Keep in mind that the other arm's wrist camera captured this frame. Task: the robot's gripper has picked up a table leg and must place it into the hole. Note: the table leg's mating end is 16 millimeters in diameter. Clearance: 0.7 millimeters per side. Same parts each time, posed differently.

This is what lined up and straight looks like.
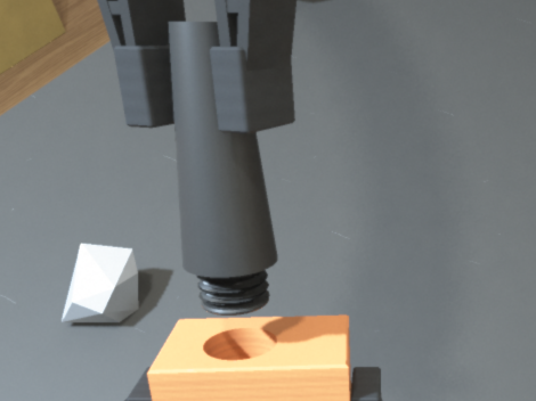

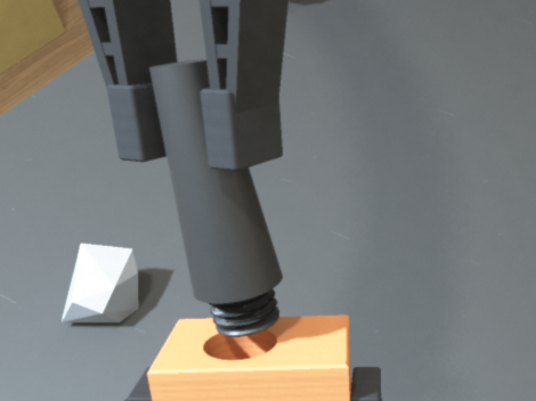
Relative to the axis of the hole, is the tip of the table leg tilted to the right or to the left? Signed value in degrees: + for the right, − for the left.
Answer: 7
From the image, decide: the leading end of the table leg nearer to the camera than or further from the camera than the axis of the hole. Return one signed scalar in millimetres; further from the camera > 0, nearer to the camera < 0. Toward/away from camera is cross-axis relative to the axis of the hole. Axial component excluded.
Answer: 3

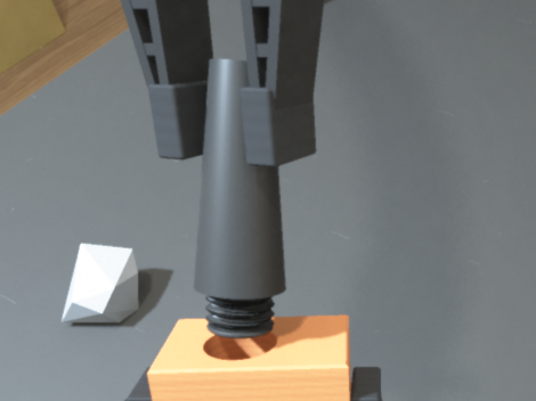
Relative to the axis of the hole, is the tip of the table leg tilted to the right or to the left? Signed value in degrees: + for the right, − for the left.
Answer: -6
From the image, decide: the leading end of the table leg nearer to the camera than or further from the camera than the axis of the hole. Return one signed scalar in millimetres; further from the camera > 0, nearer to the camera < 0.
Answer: 1

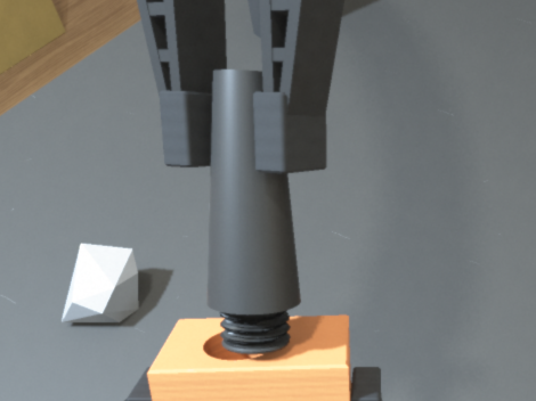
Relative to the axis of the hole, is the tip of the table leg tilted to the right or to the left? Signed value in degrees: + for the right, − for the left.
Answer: -4
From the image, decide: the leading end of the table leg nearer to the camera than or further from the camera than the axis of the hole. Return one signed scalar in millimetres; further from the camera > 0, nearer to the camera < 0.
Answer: -5

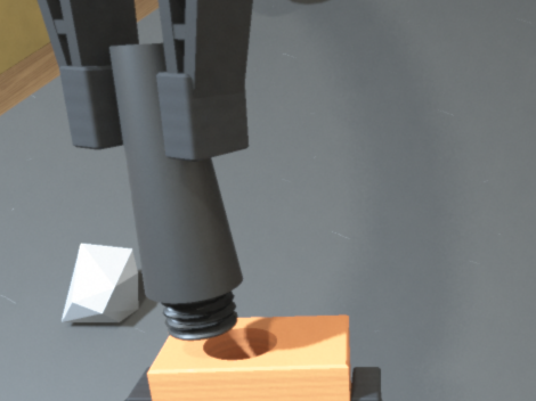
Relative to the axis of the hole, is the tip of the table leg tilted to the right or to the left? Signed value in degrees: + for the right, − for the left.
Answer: 3
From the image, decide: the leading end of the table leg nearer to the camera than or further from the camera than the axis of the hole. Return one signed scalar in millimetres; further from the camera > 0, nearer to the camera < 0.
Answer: -3

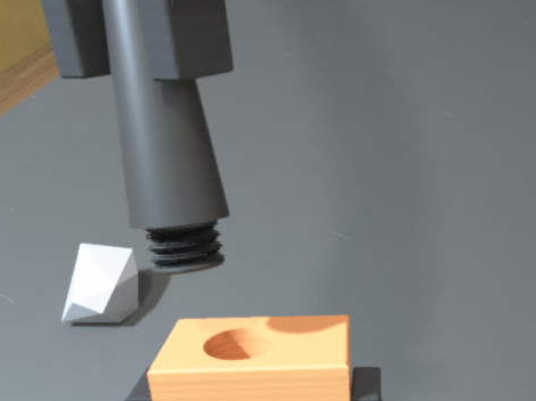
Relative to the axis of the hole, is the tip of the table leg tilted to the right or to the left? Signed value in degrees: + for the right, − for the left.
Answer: 3
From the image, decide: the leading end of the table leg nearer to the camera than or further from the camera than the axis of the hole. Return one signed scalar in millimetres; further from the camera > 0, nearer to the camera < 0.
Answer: 0

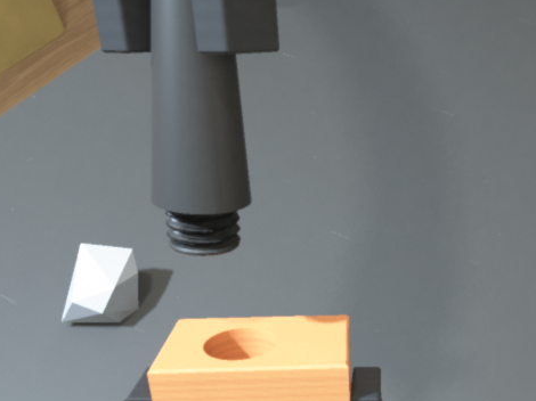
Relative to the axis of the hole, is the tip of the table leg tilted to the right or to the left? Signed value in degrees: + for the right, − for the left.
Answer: -4
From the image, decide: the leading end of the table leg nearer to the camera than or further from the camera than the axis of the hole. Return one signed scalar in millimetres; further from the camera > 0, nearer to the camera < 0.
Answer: 3

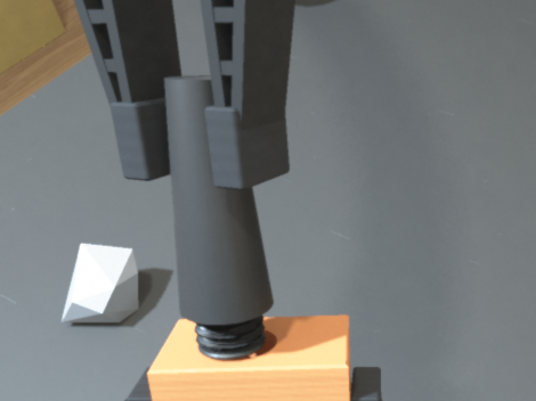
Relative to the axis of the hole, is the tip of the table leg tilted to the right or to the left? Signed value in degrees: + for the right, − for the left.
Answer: 0
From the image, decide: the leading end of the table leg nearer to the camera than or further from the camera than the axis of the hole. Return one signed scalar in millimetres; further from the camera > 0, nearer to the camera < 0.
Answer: -2
